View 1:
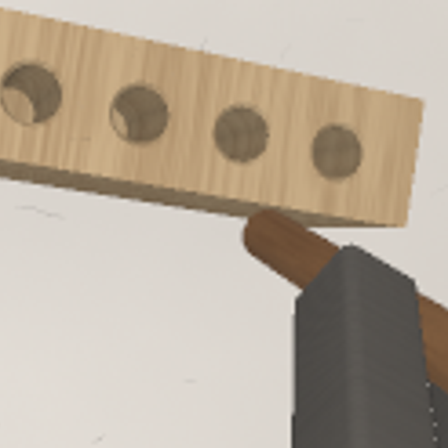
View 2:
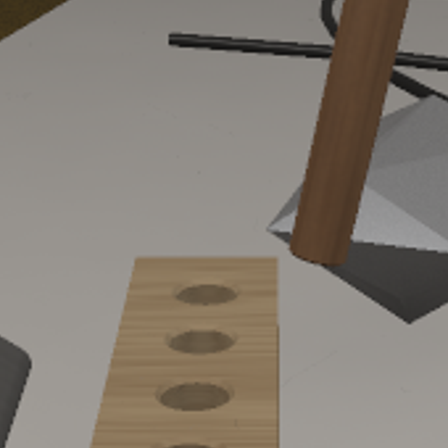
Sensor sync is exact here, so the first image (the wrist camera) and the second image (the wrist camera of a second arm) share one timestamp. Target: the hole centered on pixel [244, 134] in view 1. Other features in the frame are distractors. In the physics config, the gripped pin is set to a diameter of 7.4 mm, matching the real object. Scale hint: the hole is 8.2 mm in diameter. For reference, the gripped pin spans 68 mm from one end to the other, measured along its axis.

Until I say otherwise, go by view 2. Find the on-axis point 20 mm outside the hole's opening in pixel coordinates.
(195, 183)
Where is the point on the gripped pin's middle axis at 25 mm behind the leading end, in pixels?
(364, 50)
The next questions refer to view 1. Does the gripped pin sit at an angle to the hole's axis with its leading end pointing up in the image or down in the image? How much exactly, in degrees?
Up, 13°
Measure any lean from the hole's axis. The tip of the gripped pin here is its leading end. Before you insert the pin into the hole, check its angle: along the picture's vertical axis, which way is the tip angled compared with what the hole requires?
Up
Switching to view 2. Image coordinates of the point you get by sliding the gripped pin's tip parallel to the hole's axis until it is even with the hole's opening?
(315, 331)
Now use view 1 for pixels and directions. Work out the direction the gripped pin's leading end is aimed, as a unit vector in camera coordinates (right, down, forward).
[-0.40, -0.28, 0.88]
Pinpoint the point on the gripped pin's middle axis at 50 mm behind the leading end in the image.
(440, 344)
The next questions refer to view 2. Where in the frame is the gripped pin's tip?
(316, 257)
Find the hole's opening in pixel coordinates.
(201, 338)
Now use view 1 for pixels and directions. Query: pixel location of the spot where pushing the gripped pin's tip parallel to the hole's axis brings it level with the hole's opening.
(244, 233)
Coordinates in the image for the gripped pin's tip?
(265, 233)
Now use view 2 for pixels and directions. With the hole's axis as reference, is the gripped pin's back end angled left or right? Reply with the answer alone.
Right
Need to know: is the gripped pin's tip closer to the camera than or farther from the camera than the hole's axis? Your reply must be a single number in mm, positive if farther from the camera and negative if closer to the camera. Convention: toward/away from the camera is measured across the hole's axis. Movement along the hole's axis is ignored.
+2
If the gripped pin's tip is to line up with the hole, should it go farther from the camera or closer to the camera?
Closer
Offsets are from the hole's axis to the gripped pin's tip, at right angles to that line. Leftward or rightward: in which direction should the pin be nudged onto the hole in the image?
Leftward
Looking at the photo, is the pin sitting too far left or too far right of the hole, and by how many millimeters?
Too far right, 15 mm
